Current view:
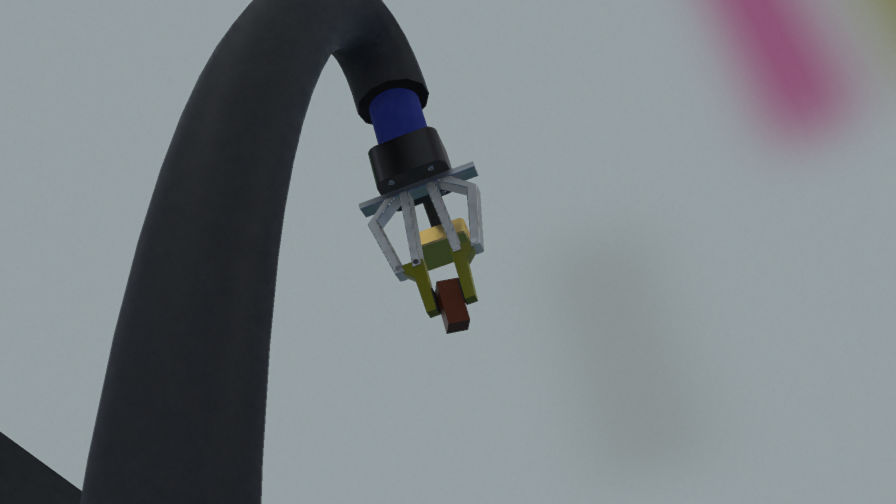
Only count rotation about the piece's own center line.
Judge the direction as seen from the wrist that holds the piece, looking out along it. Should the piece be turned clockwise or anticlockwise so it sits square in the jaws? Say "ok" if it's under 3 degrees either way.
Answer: clockwise

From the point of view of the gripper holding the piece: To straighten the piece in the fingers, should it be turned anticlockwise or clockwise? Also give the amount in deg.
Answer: clockwise, 20 degrees

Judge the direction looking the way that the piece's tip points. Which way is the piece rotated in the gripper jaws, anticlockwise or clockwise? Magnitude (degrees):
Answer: anticlockwise, 20 degrees

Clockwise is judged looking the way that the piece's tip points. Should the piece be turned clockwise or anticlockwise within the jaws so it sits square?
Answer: clockwise
